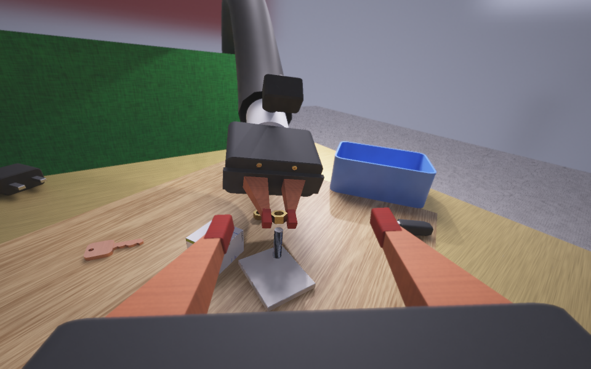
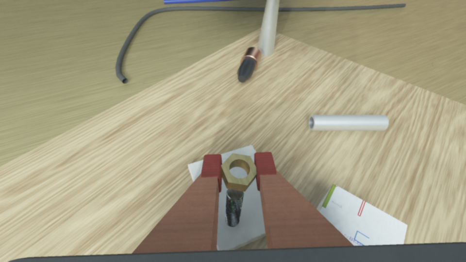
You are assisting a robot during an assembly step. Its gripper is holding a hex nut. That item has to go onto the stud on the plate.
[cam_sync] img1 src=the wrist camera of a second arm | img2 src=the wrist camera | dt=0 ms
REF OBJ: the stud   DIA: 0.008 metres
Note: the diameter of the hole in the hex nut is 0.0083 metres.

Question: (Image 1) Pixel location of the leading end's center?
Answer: (279, 220)
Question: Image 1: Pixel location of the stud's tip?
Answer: (278, 229)
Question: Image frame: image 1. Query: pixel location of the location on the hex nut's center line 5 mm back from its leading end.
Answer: (278, 215)
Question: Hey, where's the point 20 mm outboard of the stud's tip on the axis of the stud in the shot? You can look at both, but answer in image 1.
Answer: (279, 210)
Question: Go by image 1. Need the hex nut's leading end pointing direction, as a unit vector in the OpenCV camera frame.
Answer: [0.00, 0.94, 0.34]
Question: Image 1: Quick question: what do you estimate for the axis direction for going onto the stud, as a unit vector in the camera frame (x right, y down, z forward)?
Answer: [-0.08, 0.89, 0.45]
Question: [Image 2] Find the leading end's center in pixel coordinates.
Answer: (237, 175)
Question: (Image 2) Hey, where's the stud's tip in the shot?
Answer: (235, 192)
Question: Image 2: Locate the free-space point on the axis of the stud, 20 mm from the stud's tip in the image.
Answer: (237, 166)
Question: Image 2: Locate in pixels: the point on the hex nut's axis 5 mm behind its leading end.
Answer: (239, 170)
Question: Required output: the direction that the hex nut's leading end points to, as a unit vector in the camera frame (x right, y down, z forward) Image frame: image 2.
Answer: [-0.10, 0.58, 0.81]
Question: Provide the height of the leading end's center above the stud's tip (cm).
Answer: 1.1
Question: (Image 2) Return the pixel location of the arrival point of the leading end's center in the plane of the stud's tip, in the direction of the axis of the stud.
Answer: (236, 188)
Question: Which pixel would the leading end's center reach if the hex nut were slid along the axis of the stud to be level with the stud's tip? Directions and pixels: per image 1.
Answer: (278, 230)
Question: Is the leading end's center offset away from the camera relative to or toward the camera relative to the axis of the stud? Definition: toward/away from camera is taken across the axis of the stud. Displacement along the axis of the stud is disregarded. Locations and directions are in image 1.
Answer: Toward
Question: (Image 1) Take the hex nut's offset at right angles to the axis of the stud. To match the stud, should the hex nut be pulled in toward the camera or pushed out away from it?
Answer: Pushed out
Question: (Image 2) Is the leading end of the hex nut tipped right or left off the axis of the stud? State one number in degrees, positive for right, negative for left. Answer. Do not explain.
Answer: -4
